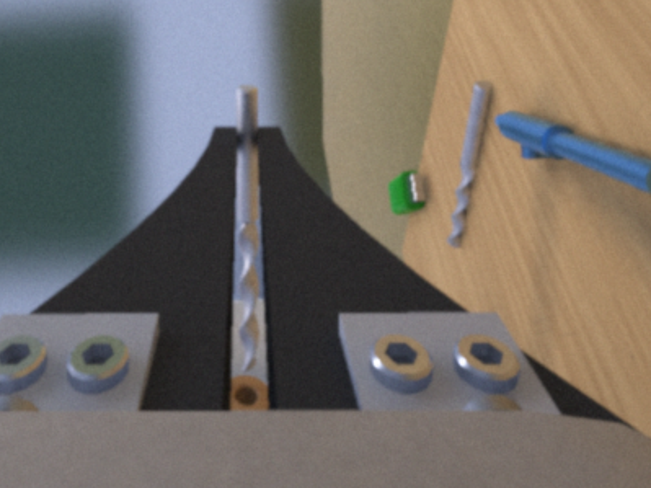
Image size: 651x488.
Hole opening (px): (246, 394)
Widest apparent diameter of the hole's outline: 23 px
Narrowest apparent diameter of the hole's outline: 18 px
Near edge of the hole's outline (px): (245, 403)
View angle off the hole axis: 47 deg
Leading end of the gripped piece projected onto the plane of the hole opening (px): (246, 398)

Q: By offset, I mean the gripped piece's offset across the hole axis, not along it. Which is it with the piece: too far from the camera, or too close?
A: Too close to the camera, 1.3 mm.
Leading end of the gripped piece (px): (249, 365)
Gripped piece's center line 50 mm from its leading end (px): (247, 195)
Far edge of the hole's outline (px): (247, 385)
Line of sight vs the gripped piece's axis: 49 deg
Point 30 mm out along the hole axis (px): (255, 297)
